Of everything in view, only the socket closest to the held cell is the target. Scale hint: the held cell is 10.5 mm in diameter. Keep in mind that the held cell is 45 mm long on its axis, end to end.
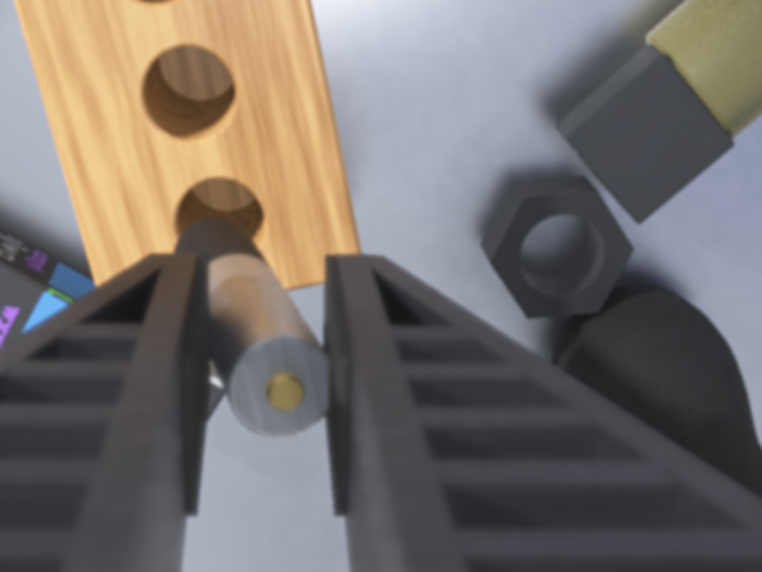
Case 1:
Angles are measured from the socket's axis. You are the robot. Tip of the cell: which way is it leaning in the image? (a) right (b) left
b
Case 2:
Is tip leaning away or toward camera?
away
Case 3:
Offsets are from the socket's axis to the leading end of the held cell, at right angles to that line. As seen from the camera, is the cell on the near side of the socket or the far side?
far
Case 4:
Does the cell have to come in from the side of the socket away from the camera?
Yes
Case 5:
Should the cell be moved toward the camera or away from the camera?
toward the camera
